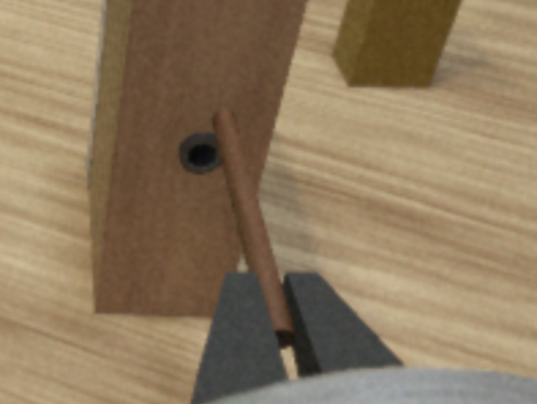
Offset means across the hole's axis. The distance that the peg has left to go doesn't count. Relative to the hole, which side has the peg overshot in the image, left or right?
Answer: Right
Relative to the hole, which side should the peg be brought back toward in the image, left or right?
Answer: Left
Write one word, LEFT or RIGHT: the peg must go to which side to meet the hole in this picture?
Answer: LEFT
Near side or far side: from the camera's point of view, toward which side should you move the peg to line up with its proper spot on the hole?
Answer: Far side
